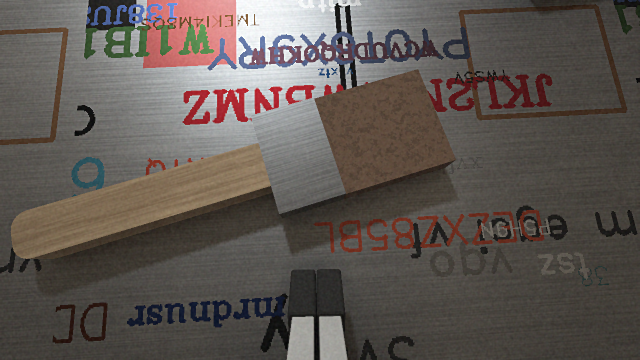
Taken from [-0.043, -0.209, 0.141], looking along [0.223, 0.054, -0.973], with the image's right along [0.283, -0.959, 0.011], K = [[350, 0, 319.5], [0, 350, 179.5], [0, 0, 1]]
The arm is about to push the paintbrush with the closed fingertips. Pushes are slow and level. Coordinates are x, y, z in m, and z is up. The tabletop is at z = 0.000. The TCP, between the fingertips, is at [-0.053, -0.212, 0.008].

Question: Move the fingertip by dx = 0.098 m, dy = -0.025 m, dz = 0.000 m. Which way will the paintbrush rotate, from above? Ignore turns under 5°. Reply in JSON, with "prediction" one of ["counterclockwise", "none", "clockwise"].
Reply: {"prediction": "counterclockwise"}
